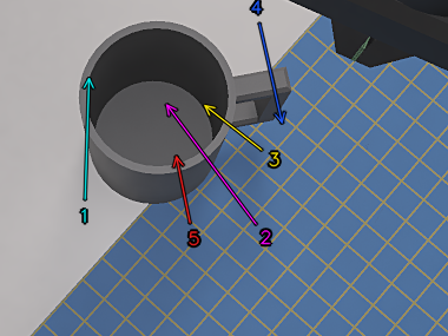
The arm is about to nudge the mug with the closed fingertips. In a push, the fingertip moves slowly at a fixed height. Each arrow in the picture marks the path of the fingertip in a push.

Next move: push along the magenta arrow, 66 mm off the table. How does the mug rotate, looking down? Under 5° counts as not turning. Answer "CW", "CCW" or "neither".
neither
